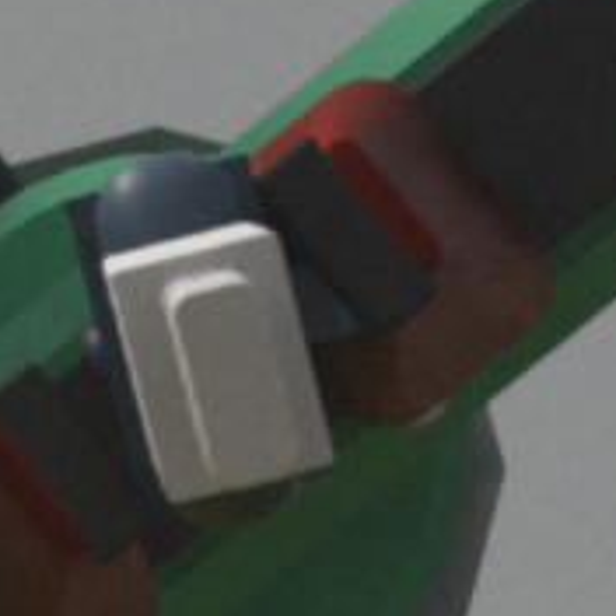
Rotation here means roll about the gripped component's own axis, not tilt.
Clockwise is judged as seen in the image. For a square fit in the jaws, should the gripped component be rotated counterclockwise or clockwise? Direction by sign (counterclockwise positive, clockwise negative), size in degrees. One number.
+24.8
